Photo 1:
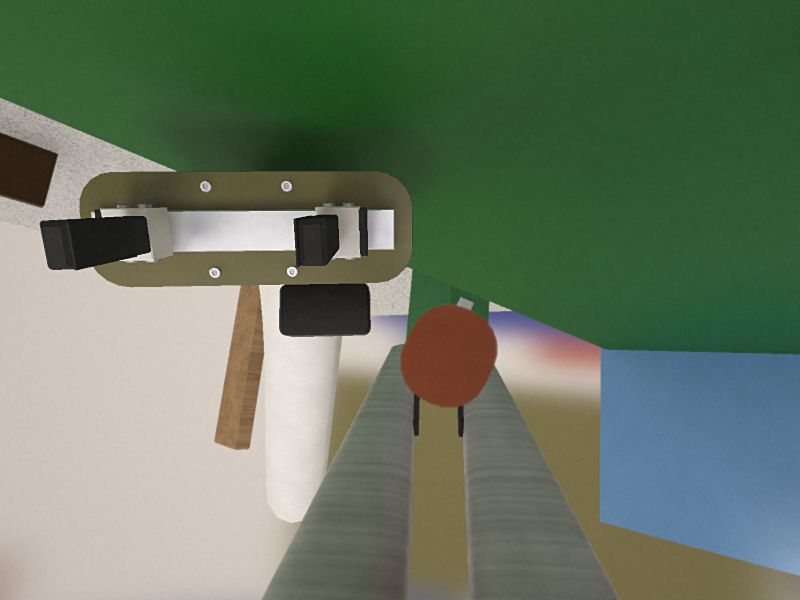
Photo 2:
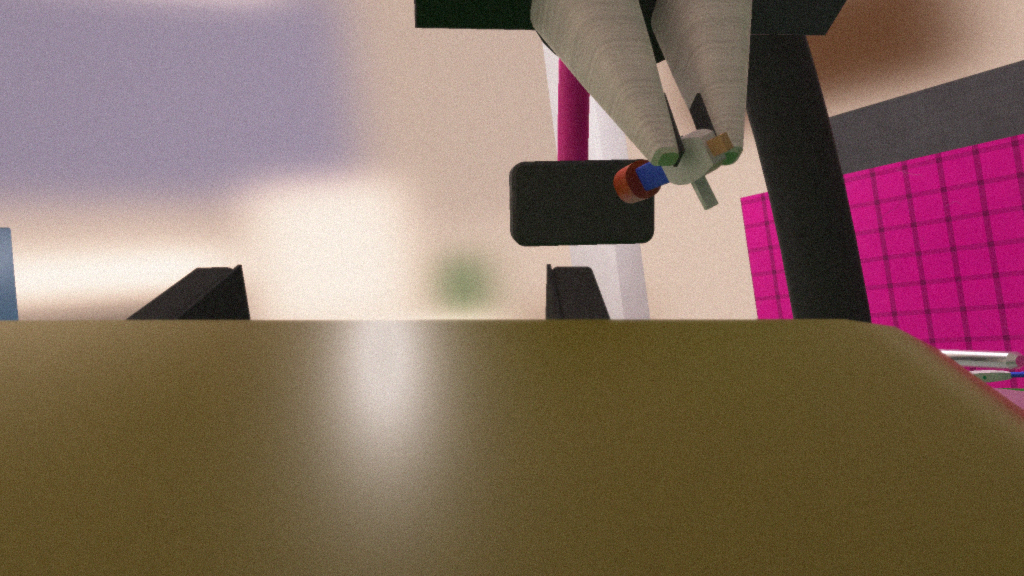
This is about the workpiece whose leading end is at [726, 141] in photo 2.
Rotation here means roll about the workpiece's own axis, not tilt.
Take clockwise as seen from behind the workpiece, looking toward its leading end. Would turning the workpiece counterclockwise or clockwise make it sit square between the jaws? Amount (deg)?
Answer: 26° counterclockwise
